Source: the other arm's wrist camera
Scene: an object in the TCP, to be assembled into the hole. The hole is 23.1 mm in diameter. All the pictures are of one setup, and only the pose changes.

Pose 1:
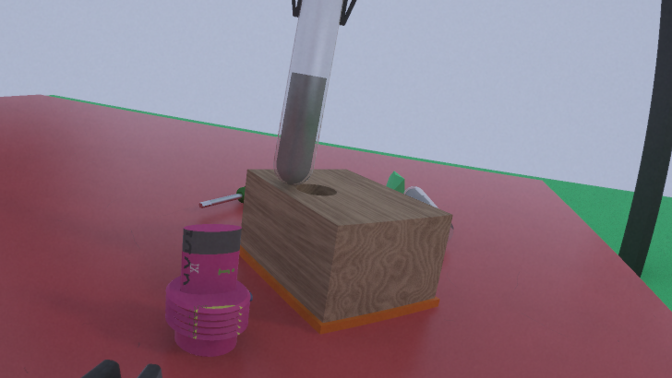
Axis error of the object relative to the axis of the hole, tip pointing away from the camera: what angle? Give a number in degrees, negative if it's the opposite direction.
-1
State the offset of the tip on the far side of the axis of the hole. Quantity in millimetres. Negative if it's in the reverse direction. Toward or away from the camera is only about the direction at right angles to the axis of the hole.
-3
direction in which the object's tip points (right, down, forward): [-0.17, 0.98, 0.10]

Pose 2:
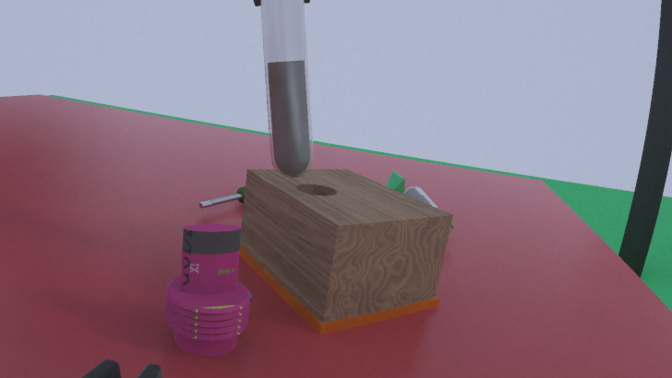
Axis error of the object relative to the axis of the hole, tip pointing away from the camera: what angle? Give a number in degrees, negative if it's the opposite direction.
0
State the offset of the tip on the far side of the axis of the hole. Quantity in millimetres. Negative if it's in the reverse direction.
-13
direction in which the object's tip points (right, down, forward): [0.06, 0.99, 0.11]
